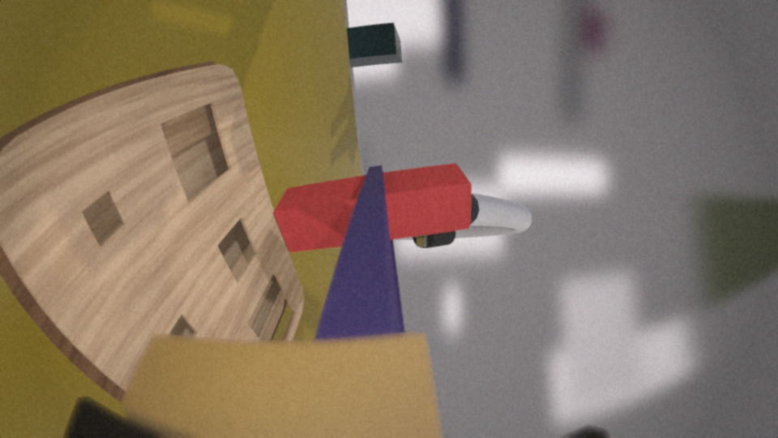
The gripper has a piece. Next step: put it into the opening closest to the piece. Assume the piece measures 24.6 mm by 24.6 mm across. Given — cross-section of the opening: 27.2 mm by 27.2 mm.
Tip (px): (286, 219)
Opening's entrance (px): (239, 249)
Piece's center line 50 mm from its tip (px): (380, 205)
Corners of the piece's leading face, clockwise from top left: (285, 191), (297, 225), (287, 249), (272, 212)
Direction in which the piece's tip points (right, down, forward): [-0.99, 0.14, 0.03]
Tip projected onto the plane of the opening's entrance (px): (239, 221)
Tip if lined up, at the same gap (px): (285, 250)
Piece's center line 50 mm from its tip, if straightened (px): (380, 217)

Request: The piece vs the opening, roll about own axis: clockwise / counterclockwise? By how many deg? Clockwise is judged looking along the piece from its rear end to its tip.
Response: 0°

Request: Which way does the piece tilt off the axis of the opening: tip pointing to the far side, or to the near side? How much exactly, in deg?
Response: Near side, 5°

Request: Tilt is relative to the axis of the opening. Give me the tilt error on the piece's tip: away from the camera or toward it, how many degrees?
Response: Toward the camera, 5°

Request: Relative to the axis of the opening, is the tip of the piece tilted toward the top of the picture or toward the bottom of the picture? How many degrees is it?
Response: Down, 7°

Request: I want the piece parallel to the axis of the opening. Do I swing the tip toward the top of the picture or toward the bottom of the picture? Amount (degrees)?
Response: Up, 7°
